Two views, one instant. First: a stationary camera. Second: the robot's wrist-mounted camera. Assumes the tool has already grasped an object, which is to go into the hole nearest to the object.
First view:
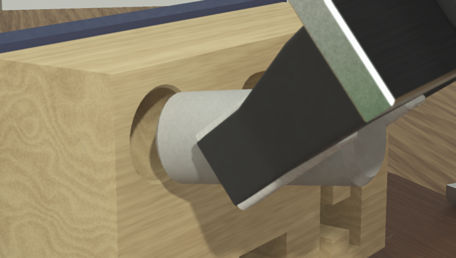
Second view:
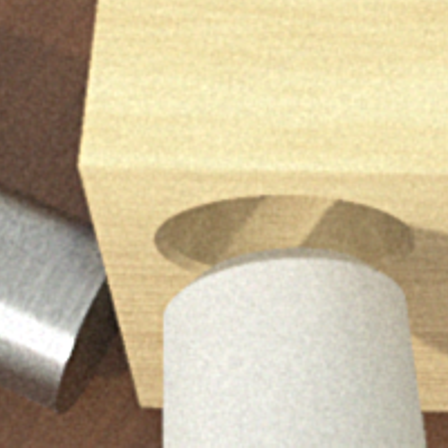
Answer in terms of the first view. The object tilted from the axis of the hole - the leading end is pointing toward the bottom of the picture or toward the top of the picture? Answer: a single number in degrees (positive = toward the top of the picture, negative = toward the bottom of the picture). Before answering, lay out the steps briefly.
Leading end at [177, 137]
30 mm back along its center line: [287, 136]
If it were straight, that would be at [283, 156]
The difference has a component of 19.9 px toward the top of the picture
At about 4.46 px/mm, that's 19.9 / 4.46 = 4.5 mm
Its back end leans asin(4.5 / 30) = 9° that way, so its leading end points toward the bottom of the picture
Answer: -9

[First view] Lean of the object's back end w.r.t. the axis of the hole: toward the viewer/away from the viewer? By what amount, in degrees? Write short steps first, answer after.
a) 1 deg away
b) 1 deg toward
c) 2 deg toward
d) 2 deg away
If it were straight, the object would be seen about 54° from end-on
It's seen about 56° from end-on
Its back end leans 56 - 54 = 2° away from the viewer, so its leading end points toward the viewer
Answer: d

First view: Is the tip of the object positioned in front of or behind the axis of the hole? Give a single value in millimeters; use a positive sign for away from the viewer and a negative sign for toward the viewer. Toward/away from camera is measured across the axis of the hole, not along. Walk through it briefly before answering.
The first view: leading end at [177, 137], hole at [162, 134]
The second view: leading end at [284, 294], hole at [284, 244]
Let g be the gap along the axis, d the offset away from the first view's camera, and s the offset downward in the first view
s ≈ 0.2 mm
In the first view it looks 3.7 mm out along the axis: 0.8 g + 0.6 d = 3.7
In the second view it looks 0.0 mm across the axis (right is positive): 0.95 d - 0.33 s = 0.0
Solving: g = 4.6 mm, d = 0.1 mm
Answer: 0.1

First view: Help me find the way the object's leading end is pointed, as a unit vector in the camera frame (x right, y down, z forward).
[-0.85, 0.01, 0.52]

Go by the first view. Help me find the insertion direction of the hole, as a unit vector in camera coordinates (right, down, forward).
[-0.82, -0.13, 0.55]

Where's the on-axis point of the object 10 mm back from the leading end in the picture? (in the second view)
[291, 404]

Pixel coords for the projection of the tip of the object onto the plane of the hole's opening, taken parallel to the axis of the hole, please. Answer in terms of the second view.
[284, 245]

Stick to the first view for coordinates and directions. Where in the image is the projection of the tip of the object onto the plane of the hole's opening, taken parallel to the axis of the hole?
[162, 135]
